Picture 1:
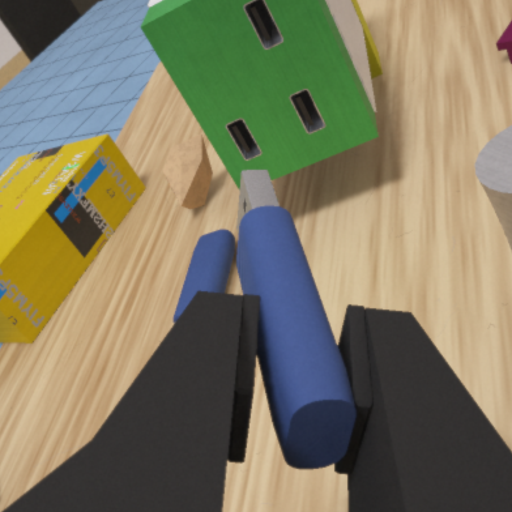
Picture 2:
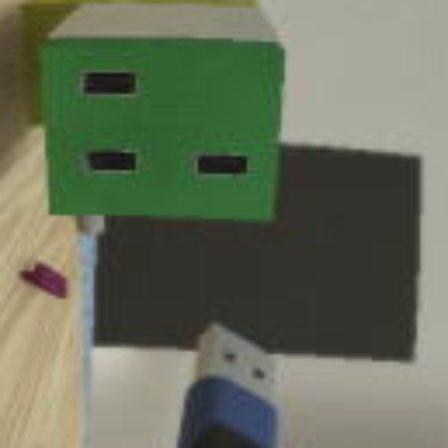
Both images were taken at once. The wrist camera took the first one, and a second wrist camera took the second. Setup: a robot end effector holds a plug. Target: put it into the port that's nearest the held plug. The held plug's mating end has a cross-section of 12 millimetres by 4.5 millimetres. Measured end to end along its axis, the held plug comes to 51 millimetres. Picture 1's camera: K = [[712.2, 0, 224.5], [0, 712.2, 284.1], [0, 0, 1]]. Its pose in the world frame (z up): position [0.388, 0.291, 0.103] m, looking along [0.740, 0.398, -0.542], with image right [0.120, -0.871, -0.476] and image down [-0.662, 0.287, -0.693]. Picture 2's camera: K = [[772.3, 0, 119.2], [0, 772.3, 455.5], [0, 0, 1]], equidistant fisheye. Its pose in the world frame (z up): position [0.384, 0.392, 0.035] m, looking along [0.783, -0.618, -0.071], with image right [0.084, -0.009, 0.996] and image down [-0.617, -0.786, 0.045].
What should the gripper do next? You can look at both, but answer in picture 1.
Tilt the plug's back end 12 degrees left, pivoting on its tip. Roll it 32 degrees counterclockwise, as seen from its back end. Shift the plug 1.3 mm left and 0.9 mm away from the camera. Then slide it straight in.
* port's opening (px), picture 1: [263, 23]
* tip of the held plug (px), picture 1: [251, 199]
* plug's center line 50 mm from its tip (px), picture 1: [318, 431]
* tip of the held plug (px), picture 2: [237, 348]
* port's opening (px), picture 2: [221, 164]
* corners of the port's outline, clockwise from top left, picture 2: [196, 153], [247, 156], [246, 175], [196, 172]
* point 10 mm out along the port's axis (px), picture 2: [223, 177]
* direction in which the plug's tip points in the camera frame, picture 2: [0.17, -0.77, 0.61]
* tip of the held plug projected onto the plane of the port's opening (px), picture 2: [221, 170]
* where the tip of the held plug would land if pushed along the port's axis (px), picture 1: [269, 20]

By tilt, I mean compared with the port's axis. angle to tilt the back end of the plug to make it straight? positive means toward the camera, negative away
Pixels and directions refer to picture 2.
+10°
